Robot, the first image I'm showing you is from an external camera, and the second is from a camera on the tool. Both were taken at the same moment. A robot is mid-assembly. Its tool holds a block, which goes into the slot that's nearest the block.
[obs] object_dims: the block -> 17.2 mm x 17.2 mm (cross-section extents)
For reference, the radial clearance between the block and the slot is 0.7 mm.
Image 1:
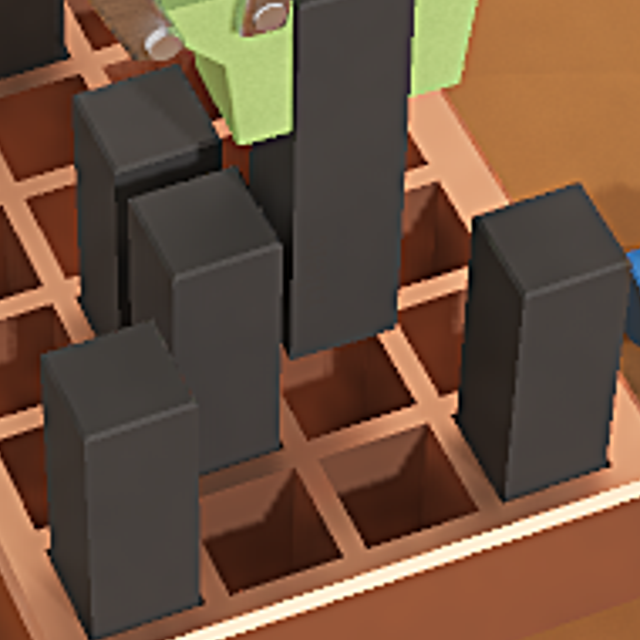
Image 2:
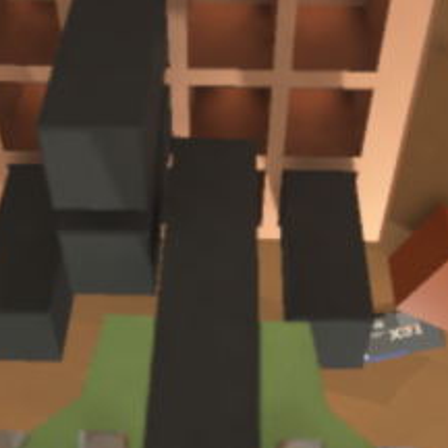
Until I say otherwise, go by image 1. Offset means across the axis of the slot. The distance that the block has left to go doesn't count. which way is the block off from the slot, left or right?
left
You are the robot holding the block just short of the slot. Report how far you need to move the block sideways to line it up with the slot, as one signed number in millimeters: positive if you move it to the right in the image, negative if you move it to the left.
+2.9 mm
